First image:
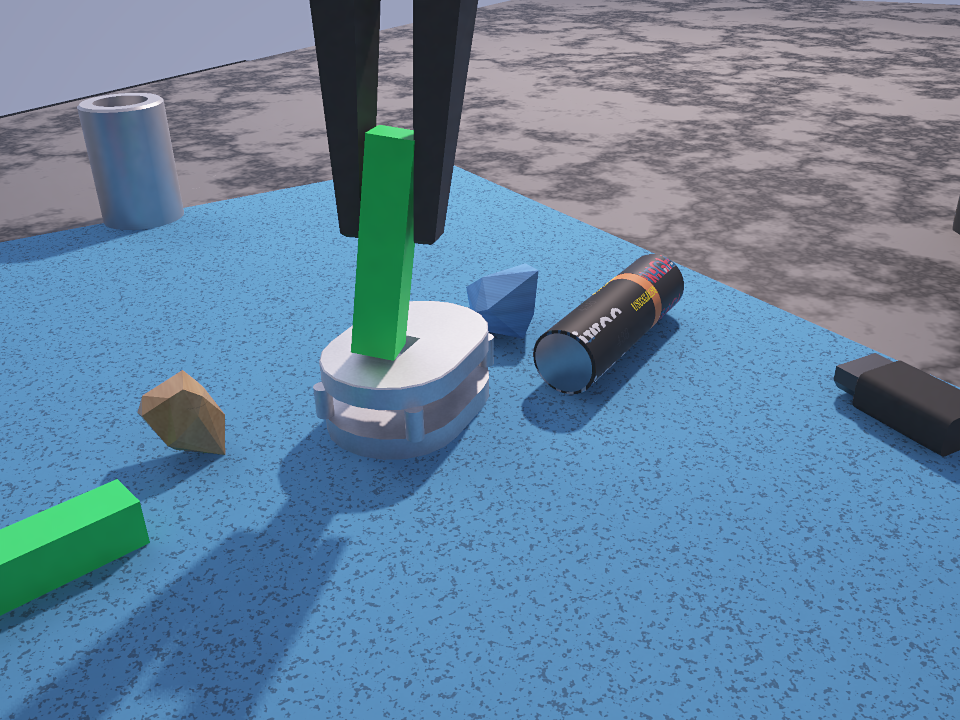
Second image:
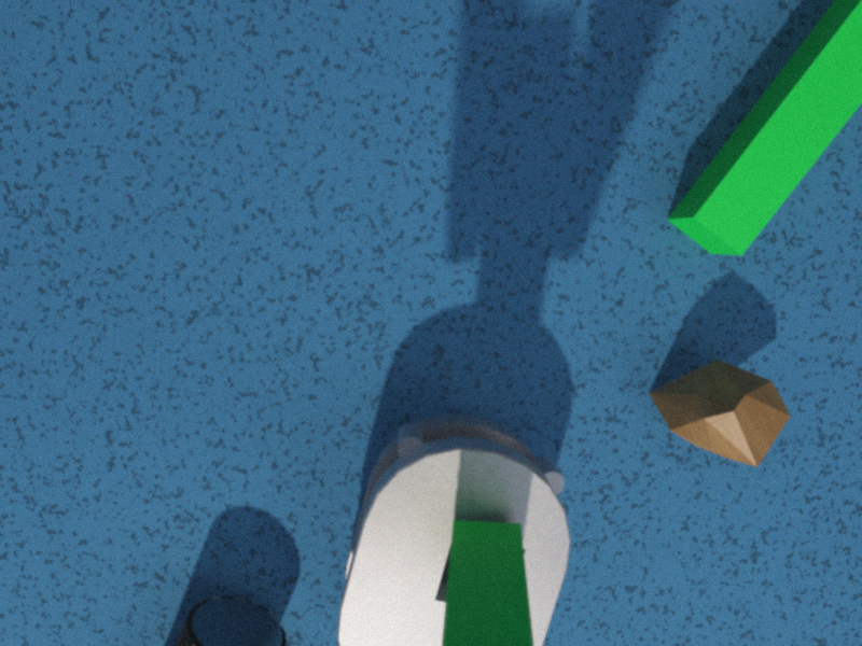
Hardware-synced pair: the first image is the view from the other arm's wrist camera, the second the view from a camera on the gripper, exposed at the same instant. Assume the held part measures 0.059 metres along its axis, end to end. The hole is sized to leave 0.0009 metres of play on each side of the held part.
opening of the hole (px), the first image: (387, 343)
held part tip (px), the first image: (378, 347)
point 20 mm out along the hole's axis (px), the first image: (382, 278)
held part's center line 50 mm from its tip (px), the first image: (393, 168)
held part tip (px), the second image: (486, 552)
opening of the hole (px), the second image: (480, 574)
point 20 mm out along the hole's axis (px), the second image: (495, 643)
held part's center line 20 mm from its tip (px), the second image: (486, 625)
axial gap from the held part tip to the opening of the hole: 1 mm
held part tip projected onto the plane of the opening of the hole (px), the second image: (485, 548)
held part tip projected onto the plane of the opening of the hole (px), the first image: (378, 352)

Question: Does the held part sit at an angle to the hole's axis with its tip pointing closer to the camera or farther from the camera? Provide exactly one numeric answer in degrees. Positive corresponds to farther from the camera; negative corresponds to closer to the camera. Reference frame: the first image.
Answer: -2

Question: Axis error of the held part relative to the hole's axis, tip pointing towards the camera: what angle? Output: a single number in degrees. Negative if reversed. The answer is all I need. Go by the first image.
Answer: 2

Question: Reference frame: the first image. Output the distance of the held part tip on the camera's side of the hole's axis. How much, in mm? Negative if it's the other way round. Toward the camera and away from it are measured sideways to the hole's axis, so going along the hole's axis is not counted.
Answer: 5

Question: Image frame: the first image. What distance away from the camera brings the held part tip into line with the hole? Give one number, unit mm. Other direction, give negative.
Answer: 5

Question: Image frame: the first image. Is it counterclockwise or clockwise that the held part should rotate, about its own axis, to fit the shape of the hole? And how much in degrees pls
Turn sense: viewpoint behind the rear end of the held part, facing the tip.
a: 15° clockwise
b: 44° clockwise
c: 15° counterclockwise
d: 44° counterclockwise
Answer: a

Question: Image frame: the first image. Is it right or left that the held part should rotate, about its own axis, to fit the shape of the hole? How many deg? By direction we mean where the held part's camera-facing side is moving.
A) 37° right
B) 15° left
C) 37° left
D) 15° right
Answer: B
